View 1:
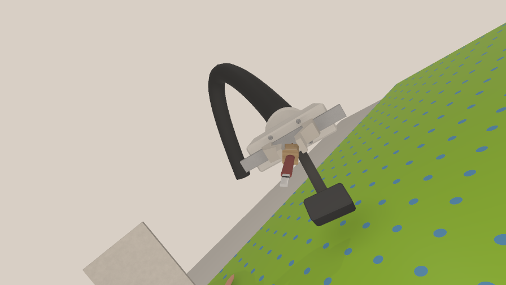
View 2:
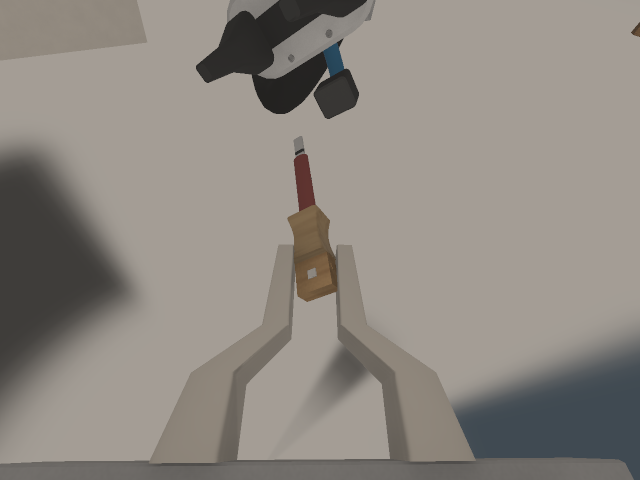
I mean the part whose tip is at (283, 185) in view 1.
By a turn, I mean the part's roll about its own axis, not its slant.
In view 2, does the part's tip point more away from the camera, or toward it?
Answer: away

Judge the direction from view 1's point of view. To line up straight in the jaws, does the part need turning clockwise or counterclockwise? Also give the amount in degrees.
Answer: 30 deg counterclockwise

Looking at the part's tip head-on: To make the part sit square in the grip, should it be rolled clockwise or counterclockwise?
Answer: counterclockwise

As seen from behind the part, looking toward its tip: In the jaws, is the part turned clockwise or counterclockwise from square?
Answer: counterclockwise

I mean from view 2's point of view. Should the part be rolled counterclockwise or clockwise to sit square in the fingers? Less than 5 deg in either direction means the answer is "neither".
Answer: clockwise
